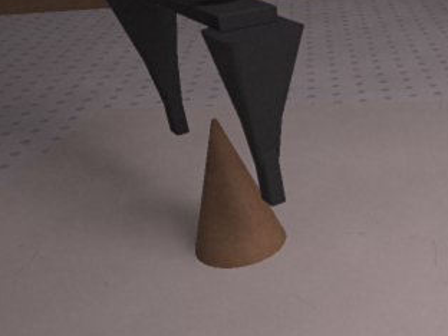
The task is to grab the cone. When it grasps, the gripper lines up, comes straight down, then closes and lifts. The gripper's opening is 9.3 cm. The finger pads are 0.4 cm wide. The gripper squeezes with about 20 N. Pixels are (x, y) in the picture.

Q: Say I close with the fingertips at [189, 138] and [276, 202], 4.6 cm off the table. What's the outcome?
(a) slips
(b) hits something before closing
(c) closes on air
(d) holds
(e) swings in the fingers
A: d
